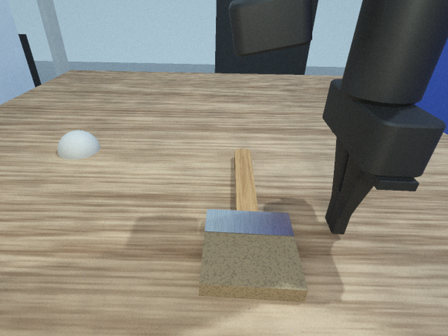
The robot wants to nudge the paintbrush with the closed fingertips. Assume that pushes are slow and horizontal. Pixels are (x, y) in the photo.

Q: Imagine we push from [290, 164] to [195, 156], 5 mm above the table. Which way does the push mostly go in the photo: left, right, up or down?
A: left

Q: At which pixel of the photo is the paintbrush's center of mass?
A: [247, 220]

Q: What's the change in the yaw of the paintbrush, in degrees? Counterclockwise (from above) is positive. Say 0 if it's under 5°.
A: 29
